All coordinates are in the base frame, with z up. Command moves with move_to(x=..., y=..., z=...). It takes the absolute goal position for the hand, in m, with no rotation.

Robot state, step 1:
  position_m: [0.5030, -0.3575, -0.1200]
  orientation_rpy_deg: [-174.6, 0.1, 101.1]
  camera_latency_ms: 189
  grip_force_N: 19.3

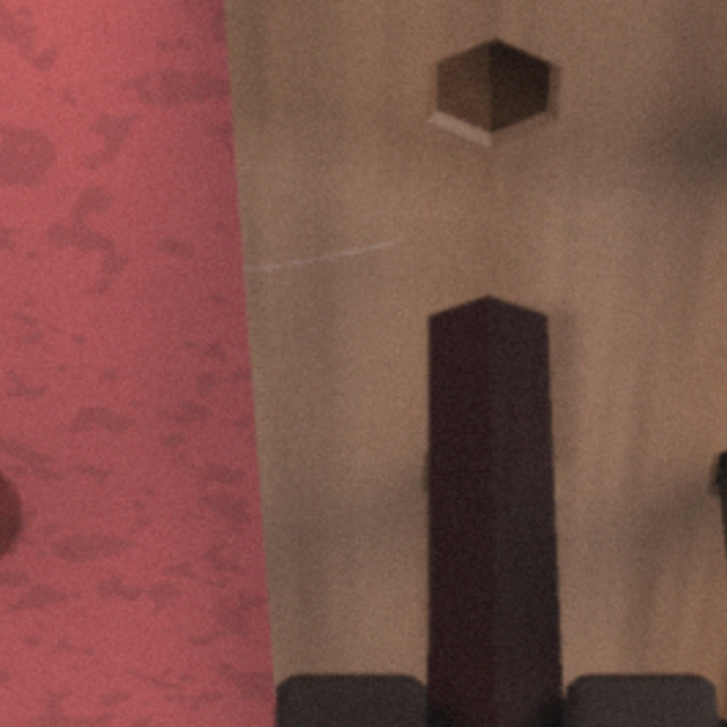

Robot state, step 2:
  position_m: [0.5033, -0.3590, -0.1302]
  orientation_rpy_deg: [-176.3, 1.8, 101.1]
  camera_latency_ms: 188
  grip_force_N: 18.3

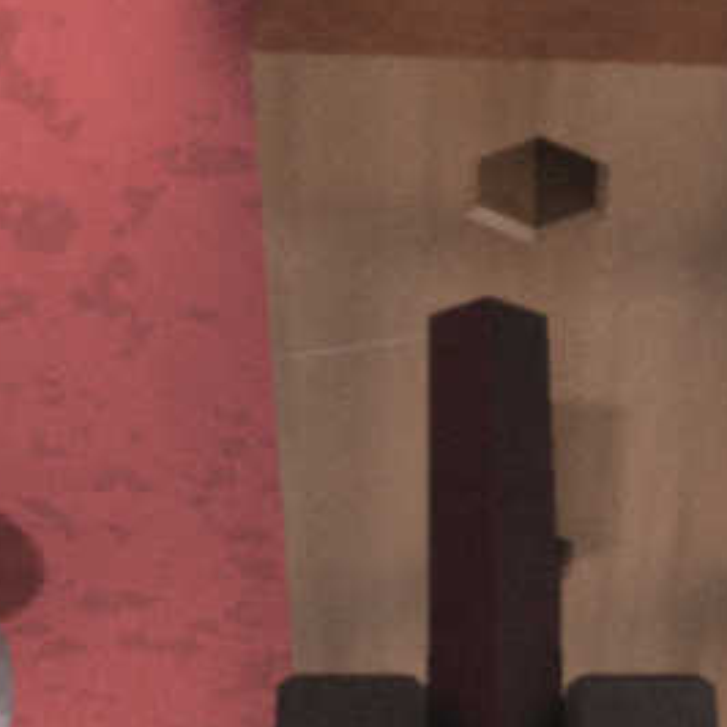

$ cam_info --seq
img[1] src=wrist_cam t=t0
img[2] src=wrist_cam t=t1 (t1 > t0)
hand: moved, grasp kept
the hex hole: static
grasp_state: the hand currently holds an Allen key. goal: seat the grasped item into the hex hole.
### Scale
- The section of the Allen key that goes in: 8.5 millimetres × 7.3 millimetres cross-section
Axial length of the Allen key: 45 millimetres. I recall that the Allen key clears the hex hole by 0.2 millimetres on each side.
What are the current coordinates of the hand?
[0.5033, -0.3590, -0.1302]
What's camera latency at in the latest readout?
188 ms
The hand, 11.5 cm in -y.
move_to(x=0.5033, y=-0.4740, z=-0.1302)
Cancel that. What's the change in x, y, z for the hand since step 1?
[0.0003, -0.0015, -0.0102]
